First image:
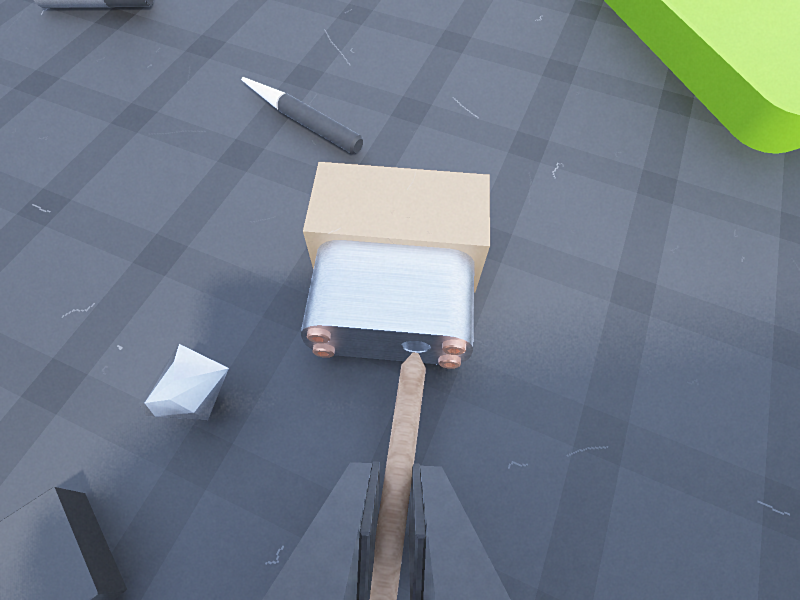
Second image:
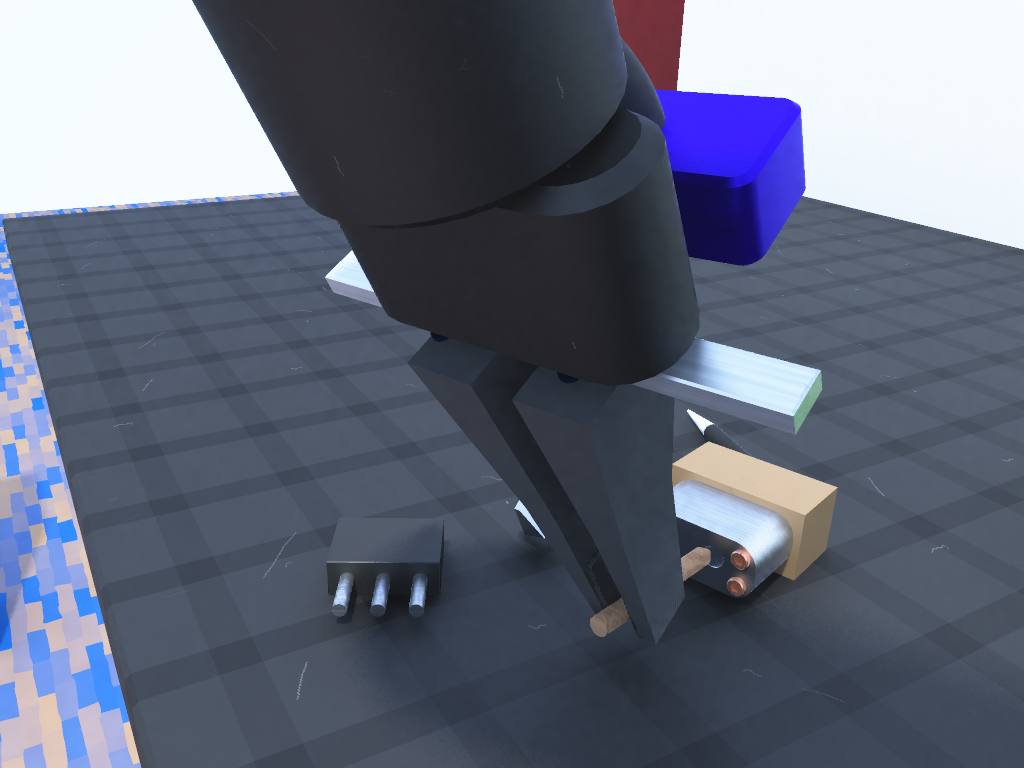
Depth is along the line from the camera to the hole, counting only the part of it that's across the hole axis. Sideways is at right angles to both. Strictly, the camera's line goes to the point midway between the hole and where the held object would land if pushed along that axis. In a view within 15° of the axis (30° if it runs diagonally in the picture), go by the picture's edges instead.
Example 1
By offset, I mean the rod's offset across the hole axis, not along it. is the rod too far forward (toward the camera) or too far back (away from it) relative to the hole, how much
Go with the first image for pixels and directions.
too far forward, 3.5 mm

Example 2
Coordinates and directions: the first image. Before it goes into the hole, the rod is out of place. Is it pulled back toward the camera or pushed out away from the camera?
Pulled back

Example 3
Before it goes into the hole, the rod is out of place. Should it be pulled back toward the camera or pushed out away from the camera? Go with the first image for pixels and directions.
Pushed out

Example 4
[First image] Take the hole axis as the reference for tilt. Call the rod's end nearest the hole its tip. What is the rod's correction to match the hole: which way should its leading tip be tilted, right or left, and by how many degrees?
Left, 3.3 degrees

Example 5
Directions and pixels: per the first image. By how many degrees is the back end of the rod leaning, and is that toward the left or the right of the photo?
3.3°, toward the left.

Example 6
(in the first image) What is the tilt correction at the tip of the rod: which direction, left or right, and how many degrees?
Left, 3.3°
